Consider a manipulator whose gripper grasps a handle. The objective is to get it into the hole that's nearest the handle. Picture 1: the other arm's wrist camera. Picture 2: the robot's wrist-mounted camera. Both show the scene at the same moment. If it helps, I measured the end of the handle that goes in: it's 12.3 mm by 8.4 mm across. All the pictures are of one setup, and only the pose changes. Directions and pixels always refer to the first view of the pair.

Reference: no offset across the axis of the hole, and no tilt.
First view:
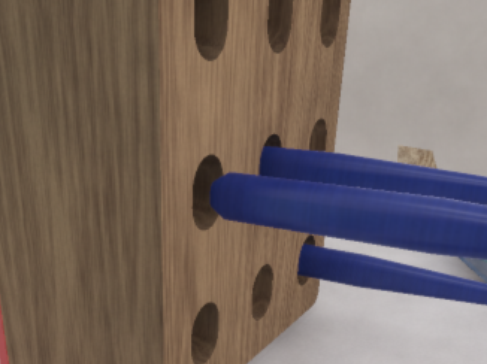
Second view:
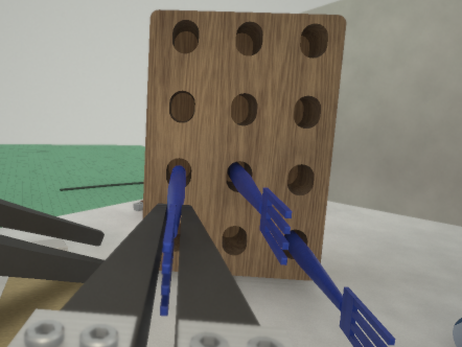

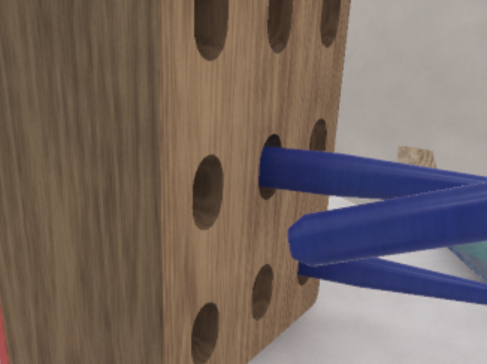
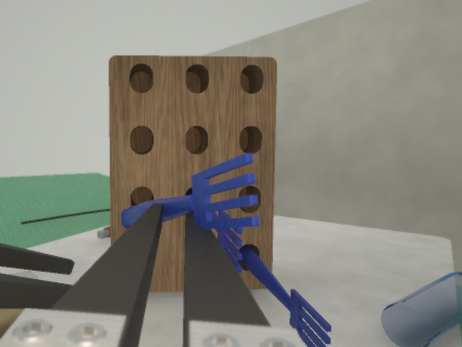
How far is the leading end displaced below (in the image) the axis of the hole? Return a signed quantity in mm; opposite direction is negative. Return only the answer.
9

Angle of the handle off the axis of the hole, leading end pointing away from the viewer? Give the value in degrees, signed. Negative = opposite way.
-9

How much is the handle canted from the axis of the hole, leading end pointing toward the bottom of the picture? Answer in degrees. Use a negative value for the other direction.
19

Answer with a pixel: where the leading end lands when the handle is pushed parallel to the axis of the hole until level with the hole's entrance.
[188, 225]
